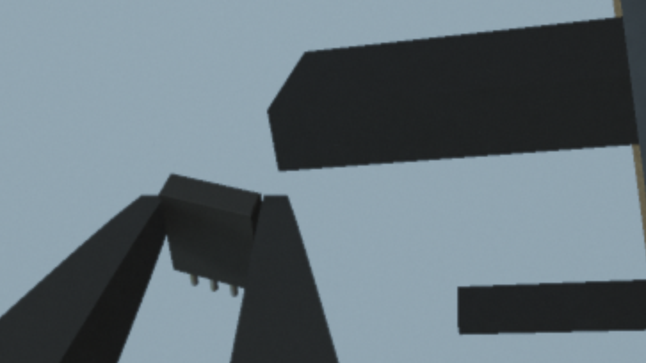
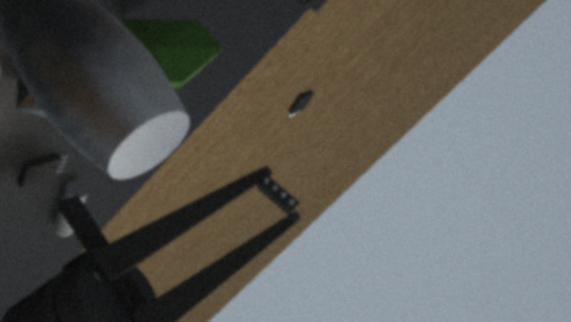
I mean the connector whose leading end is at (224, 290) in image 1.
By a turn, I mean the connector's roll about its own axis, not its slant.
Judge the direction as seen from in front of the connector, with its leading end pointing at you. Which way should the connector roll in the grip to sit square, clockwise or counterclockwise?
Clockwise

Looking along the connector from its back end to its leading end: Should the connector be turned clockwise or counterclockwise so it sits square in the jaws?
Counterclockwise
